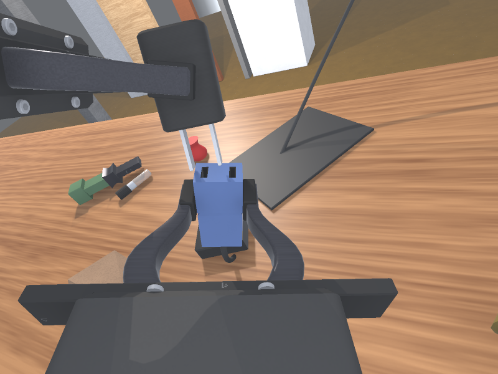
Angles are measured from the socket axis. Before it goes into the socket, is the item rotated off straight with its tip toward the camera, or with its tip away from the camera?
It's rotated with its tip toward the camera.

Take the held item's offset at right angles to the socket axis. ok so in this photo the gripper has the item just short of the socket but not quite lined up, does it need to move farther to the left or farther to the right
farther to the right

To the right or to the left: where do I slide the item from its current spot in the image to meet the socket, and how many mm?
To the right, 5 mm

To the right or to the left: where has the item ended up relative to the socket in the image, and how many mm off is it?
To the left, 5 mm

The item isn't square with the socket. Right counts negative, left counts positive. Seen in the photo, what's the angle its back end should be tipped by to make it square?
-9°

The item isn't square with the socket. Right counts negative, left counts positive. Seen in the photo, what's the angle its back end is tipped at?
9°
